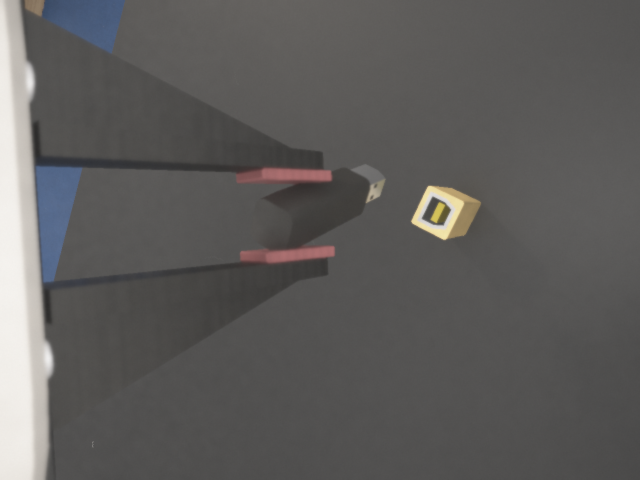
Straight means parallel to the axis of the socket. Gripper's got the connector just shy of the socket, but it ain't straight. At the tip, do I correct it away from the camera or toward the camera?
Away
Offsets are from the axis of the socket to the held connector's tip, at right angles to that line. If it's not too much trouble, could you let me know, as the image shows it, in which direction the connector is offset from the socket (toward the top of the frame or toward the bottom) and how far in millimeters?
Toward the top of the frame, 9 mm
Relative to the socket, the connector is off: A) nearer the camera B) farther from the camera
B
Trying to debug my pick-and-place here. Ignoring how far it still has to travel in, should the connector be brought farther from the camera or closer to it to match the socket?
Closer
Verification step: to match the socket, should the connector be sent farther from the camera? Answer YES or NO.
NO
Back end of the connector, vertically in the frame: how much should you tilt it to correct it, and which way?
14.4°, up
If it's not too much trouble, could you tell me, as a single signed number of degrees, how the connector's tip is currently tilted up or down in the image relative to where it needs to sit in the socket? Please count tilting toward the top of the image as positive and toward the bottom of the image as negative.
+14.4°
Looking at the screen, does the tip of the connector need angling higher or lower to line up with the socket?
Lower
